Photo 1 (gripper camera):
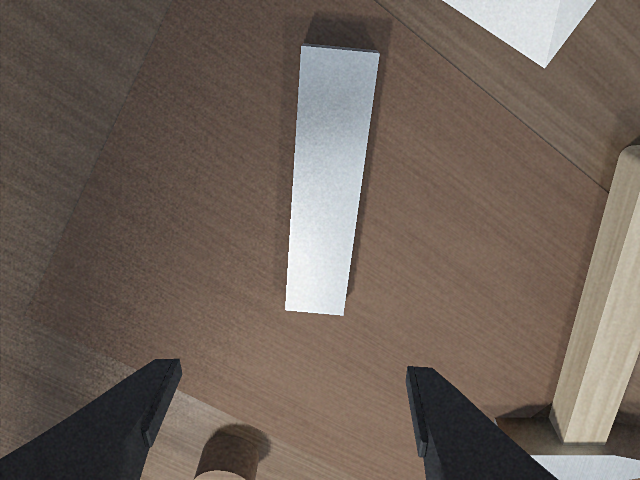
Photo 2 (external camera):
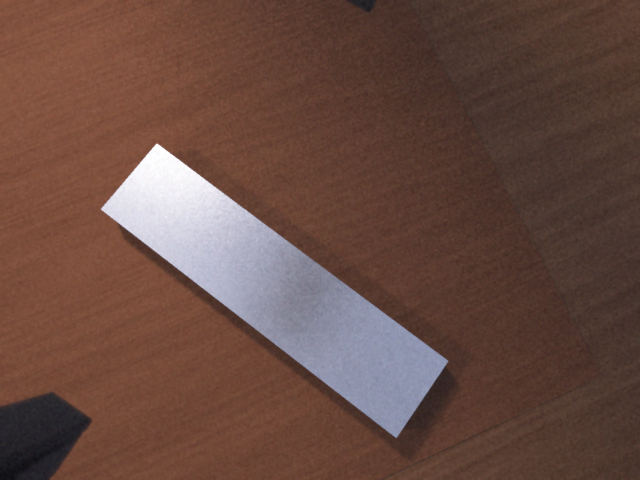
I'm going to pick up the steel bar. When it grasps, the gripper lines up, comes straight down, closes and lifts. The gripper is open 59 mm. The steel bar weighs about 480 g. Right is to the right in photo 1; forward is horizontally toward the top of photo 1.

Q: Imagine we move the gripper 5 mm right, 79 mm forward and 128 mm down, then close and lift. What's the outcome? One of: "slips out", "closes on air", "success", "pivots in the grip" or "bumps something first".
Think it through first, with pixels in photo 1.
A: Open fingertips: (259, 15) and (396, 16)
Their height above the table: 5 mm
Way in: clear.
Between the pads: nothing. They close 8 mm to the side of it.
Answer: closes on air

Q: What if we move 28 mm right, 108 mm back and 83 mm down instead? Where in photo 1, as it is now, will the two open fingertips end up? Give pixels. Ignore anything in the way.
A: (309, 405) and (419, 409)

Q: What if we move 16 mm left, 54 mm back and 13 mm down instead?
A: (169, 454) and (339, 461)

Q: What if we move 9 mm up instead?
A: (171, 393) and (413, 401)

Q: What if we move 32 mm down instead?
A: (212, 294) and (393, 299)
